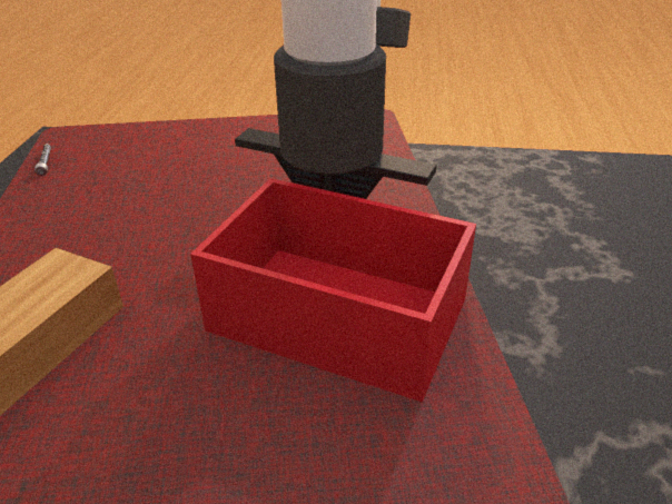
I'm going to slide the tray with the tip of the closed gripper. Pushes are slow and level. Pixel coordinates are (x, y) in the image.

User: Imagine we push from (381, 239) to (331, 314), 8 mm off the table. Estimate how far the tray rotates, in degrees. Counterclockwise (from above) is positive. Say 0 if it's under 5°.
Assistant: 0
